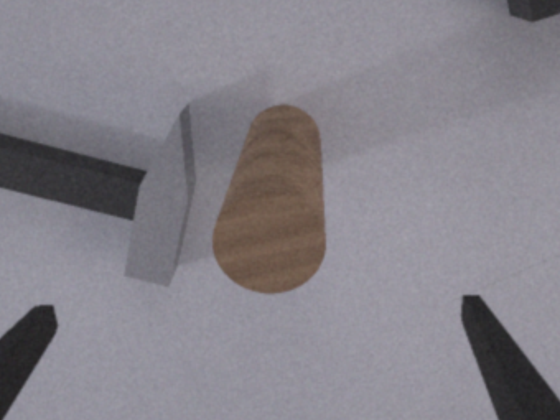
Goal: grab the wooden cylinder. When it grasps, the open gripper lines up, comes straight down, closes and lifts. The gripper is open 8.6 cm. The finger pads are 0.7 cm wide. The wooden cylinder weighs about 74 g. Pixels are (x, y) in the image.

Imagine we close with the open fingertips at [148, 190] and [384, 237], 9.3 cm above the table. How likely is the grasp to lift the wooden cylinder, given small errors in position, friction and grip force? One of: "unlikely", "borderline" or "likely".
likely
